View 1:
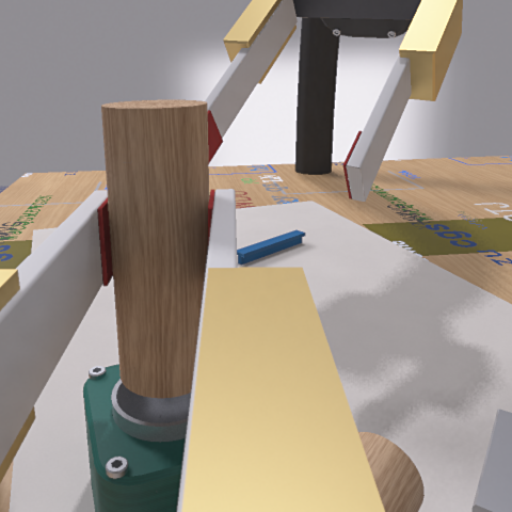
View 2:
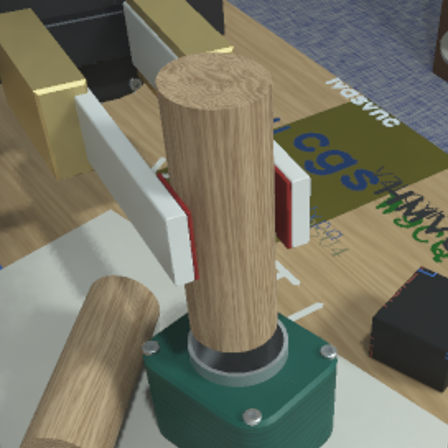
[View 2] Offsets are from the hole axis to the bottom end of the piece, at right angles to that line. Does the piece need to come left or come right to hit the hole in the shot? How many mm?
Right, 0.9 mm
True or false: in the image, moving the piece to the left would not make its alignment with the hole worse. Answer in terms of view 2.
False
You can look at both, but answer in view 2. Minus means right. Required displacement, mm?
-0.9 mm
